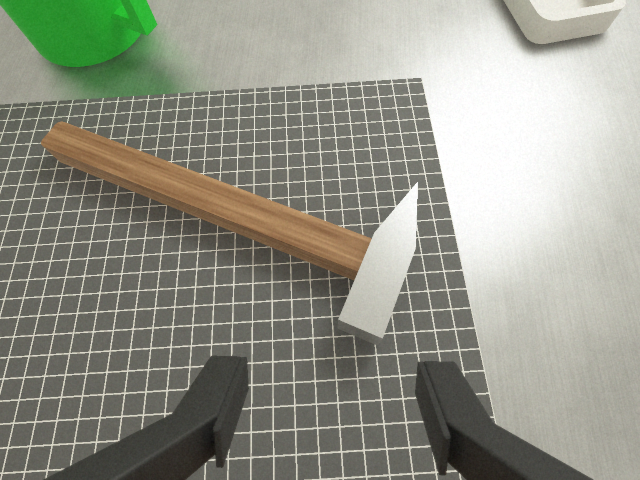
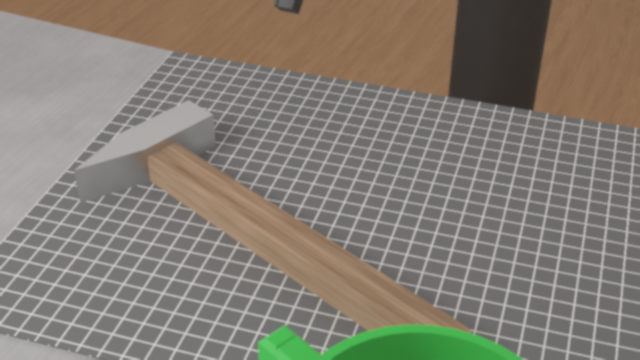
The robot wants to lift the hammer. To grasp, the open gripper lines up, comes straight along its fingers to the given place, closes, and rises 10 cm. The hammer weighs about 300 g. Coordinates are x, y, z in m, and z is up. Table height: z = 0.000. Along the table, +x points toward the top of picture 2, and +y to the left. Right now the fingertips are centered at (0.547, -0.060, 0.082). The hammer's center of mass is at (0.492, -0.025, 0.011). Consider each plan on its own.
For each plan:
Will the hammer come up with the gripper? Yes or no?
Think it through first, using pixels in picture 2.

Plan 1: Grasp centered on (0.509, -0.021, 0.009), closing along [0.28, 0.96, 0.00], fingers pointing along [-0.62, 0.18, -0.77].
Open fingertips: (128, 138) and (210, 152)
Their height above the table: 0.009 m
Way in: clear.
The fingers overlap it by 0.022 m from their tips.
Width at the pads: 0.035 m
Once gripped, the pads press on it head-on.
Weight: about 300 g
Center of mass: (171, 159)
The pads can hold that.
Answer: Yes

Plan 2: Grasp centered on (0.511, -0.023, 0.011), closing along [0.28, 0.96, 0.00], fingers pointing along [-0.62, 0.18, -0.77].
Open fingertips: (130, 133) and (213, 147)
Their height above the table: 0.011 m
Way in: clear.
The fingers overlap it by 0.020 m from their tips.
Width at the pads: 0.034 m
Once gripped, the pads press on it head-on.
Weight: about 300 g
Center of mass: (171, 159)
The pads can hold that.
Answer: Yes
